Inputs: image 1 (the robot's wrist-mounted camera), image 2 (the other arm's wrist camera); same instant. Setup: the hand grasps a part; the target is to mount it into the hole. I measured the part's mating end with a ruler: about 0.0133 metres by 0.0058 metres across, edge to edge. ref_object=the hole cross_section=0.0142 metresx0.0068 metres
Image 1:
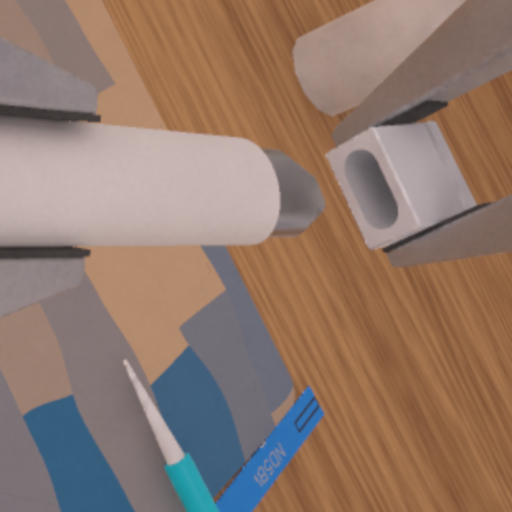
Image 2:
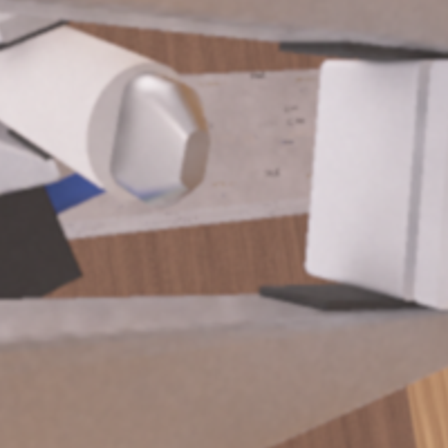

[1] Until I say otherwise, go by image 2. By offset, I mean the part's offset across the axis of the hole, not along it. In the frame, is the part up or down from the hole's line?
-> It's down from the line in the frame.

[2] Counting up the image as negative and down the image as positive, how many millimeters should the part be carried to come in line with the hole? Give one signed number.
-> -1 mm

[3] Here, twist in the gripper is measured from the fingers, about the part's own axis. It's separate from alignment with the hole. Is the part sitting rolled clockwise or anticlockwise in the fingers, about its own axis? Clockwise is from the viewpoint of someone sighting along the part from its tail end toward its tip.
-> Anticlockwise
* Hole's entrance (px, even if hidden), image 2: (368, 169)
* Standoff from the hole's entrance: 26 mm
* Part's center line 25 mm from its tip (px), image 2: (116, 118)
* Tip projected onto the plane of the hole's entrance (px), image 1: (400, 178)

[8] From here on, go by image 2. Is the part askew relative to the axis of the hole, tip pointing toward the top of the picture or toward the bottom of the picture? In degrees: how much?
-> 8° down

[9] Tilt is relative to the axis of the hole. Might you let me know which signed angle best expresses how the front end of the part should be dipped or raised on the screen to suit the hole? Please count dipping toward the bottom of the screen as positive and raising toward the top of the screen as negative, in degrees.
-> -8°
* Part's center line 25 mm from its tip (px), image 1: (199, 188)
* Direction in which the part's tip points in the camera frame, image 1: [0.73, 0.08, 0.68]
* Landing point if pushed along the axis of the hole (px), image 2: (308, 175)
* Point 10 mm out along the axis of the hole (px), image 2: (318, 162)
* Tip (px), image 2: (195, 159)
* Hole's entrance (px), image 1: (370, 189)
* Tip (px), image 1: (313, 194)
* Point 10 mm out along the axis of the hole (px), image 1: (339, 194)

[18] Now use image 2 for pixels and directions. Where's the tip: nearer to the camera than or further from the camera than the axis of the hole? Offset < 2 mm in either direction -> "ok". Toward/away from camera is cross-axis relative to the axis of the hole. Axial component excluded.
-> Nearer

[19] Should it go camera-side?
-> No.

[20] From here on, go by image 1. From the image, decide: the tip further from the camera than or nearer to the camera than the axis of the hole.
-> Nearer

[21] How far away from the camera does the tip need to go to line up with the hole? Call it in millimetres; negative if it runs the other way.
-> 6

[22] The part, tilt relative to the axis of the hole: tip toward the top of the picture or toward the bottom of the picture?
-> Down

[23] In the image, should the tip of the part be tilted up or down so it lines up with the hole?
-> up
